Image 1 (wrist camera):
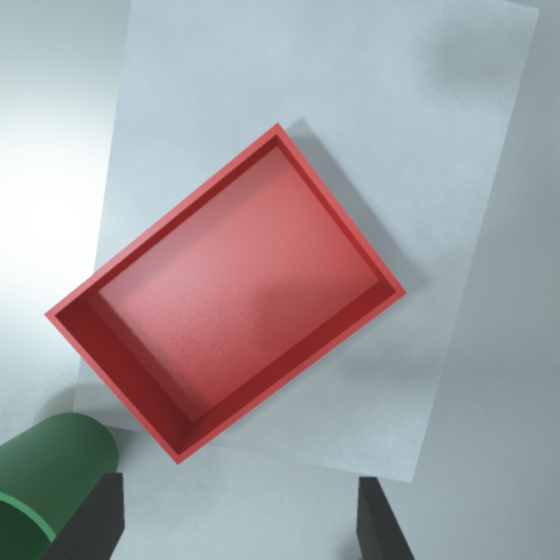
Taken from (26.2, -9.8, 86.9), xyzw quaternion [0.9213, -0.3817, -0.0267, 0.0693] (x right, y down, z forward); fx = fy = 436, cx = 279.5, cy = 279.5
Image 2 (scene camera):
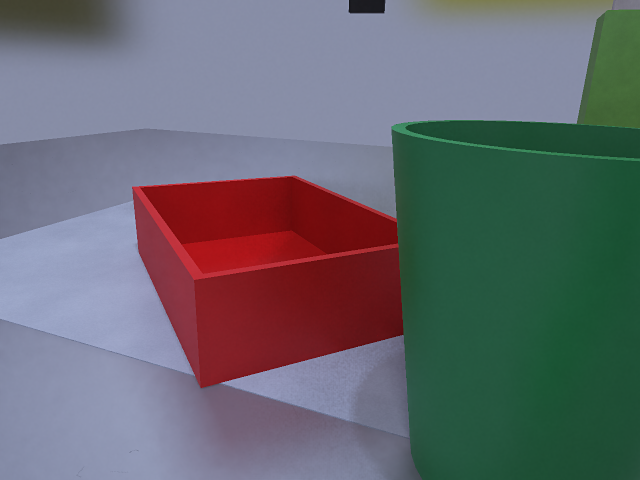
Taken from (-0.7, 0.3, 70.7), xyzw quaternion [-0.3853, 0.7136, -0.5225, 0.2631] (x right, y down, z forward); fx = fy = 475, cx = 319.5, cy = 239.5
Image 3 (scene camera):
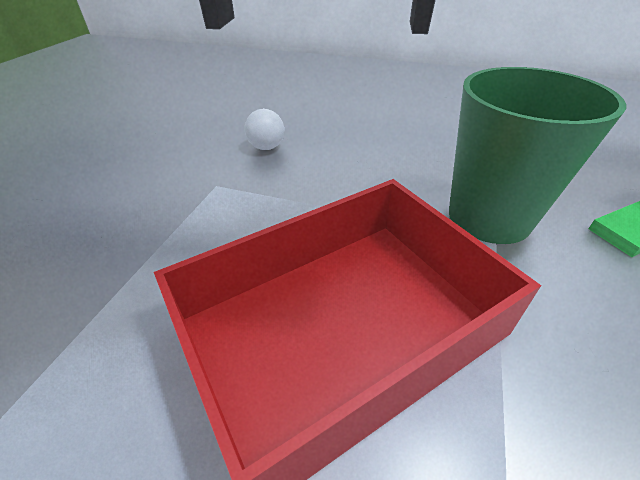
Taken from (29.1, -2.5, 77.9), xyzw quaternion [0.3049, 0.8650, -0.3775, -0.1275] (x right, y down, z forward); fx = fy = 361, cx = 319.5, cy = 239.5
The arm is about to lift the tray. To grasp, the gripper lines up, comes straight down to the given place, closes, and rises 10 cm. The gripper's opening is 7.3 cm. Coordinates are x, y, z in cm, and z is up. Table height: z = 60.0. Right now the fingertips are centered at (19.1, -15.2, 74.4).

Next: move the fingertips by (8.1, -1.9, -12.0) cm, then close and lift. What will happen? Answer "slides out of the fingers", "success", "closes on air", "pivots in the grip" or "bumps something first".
success
